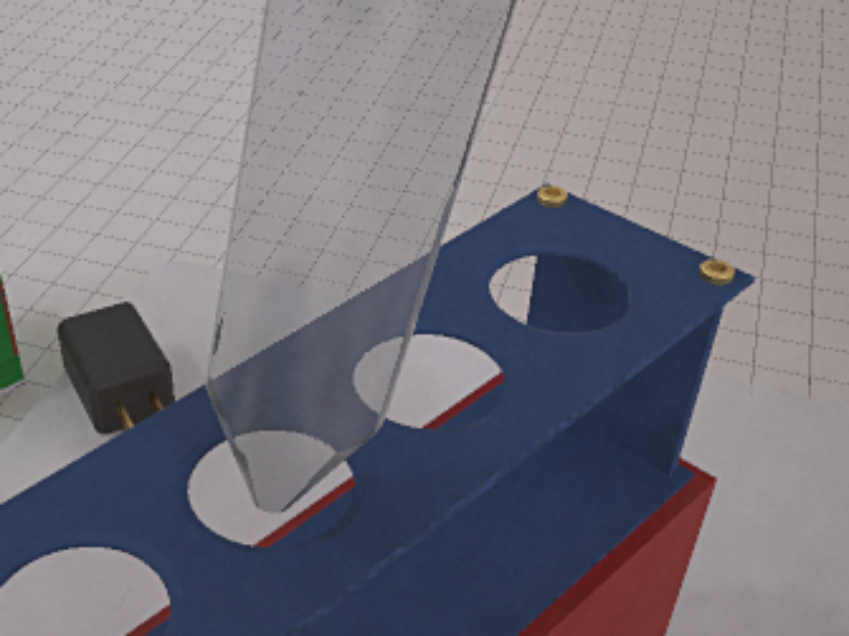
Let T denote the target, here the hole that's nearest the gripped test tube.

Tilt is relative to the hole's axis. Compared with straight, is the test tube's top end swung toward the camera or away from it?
The top end is swung toward the camera.
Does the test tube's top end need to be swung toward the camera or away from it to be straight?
The top end needs to be swung away from the camera.
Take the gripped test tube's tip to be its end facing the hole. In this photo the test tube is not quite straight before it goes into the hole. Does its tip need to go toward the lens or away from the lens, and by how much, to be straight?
Toward the lens, 2°
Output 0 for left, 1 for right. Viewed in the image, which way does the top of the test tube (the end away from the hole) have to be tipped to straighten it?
0
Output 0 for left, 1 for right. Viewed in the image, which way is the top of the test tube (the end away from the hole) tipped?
1
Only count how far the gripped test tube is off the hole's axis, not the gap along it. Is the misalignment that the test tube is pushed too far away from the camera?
No
